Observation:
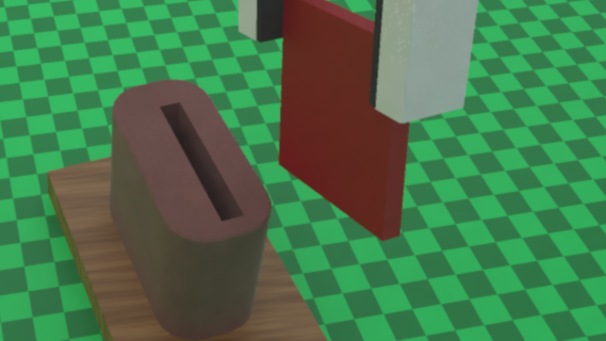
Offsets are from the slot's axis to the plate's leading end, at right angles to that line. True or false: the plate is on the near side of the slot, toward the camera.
True

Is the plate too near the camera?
Yes

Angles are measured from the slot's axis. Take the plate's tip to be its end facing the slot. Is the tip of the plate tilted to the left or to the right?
The tip is tilted to the right.

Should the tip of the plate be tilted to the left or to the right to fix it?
The tip should be tilted to the left.

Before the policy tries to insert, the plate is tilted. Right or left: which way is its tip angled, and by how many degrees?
Right, 7 degrees

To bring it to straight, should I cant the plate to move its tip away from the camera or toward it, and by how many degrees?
Tip away from the camera, 18°

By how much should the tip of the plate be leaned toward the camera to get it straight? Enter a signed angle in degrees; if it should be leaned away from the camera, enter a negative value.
-18°

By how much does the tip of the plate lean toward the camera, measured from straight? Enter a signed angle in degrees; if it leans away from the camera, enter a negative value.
18°

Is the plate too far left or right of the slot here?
right

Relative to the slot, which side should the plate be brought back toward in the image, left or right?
Left

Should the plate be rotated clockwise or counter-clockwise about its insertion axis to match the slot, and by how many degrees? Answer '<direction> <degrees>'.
clockwise 6

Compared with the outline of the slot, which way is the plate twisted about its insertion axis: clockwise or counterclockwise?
It's twisted counterclockwise.
